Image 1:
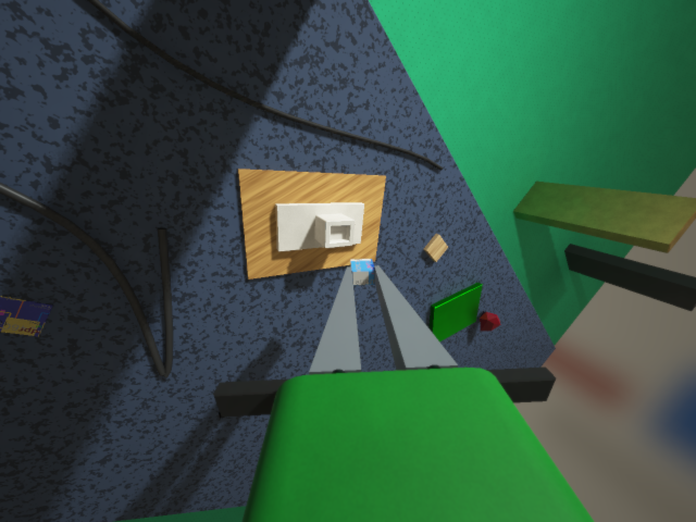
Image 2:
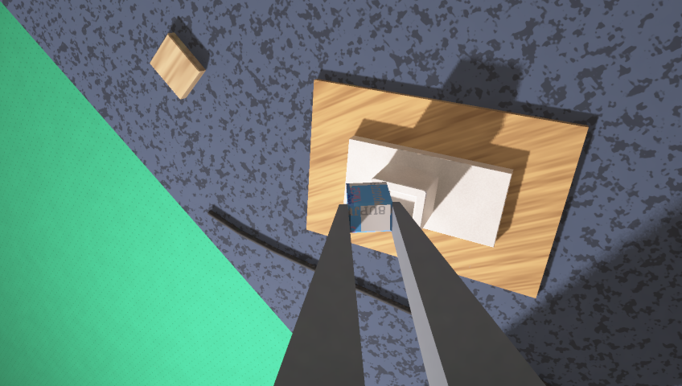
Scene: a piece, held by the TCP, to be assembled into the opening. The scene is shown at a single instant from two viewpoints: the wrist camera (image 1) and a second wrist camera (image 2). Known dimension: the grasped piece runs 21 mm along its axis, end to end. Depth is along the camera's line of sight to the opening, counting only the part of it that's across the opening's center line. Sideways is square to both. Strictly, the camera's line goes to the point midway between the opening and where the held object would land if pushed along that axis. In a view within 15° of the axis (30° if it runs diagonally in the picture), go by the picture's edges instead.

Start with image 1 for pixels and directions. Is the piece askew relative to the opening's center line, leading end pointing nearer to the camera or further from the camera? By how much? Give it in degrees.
21 degrees further
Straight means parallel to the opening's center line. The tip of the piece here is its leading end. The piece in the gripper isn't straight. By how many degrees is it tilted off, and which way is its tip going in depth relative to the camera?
21°, tip away from the camera
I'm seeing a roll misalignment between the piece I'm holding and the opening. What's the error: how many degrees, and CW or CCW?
7° CCW
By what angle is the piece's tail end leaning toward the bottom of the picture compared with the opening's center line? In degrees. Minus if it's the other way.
16
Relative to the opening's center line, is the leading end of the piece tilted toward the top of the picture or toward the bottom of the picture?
up
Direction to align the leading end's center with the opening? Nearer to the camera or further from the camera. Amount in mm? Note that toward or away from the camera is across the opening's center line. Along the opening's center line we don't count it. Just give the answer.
14 mm nearer
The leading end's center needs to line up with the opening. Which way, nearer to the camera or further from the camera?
nearer
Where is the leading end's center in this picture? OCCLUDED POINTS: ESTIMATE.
[361, 265]
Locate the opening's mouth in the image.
[340, 234]
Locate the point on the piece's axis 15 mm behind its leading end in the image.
[362, 274]
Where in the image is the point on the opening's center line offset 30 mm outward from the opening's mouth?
[356, 244]
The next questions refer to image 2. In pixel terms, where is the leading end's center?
[366, 195]
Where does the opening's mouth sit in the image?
[395, 206]
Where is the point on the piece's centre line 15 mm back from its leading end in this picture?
[369, 211]
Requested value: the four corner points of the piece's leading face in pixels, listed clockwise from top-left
[347, 184], [384, 182], [384, 206], [348, 208]
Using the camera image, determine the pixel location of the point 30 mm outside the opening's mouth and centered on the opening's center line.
[373, 231]
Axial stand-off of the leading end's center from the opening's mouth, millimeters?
33 mm
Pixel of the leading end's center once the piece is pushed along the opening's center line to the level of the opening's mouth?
[391, 171]
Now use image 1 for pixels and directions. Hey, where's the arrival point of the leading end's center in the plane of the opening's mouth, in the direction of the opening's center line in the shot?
[343, 252]
